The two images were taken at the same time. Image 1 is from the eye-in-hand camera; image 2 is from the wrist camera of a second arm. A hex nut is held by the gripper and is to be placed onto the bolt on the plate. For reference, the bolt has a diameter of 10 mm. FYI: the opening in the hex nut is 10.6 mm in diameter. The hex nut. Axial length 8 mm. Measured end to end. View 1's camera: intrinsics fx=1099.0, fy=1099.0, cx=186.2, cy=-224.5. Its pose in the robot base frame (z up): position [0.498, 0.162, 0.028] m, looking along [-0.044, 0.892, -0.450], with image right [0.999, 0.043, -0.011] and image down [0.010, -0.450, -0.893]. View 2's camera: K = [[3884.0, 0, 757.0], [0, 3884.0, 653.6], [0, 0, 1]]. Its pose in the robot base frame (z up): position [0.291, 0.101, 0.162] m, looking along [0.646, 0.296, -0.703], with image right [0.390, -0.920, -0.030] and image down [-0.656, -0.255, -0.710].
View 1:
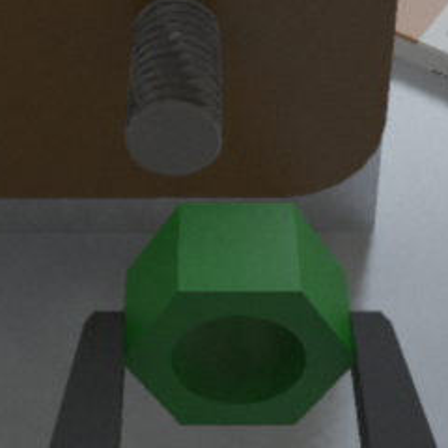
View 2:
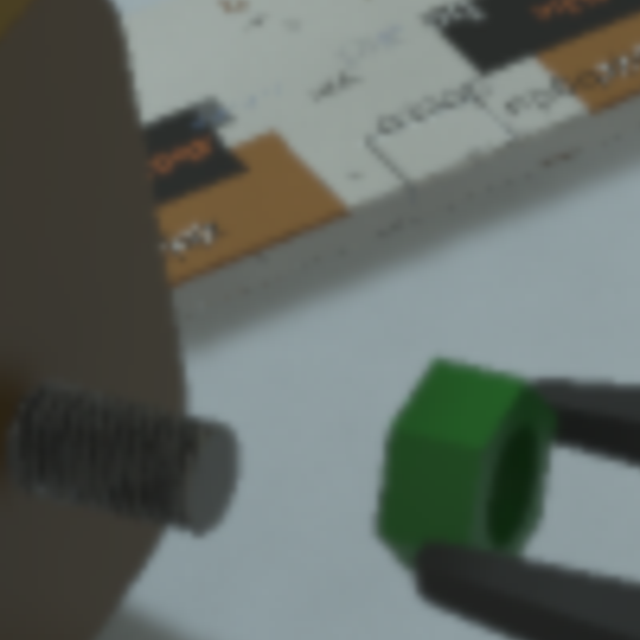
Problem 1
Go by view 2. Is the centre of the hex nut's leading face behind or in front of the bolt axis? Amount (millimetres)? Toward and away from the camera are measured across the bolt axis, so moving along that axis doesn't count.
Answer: 2.5 mm behind
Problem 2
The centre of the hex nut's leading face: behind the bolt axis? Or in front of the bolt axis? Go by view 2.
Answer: Behind
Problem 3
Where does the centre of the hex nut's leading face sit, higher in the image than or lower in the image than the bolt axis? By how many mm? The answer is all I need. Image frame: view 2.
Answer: 5.3 mm higher
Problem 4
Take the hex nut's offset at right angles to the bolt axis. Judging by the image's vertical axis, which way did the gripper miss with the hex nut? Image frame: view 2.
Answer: Up
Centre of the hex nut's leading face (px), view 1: (235,268)
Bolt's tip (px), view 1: (173,142)
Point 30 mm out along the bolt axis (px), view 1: (166,442)
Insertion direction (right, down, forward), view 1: [0.01, -0.45, 0.89]
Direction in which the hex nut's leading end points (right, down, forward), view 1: [0.01, -0.45, 0.89]
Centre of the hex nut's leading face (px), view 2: (418,464)
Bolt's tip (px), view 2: (215,480)
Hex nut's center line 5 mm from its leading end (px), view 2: (473,477)
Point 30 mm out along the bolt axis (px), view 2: (546,561)
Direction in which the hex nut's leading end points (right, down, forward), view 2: [-0.93, -0.23, 0.27]
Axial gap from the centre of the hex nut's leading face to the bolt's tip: 16.2 mm
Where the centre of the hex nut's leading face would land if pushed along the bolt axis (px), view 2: (242,421)
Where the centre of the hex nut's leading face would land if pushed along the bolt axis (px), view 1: (229,127)
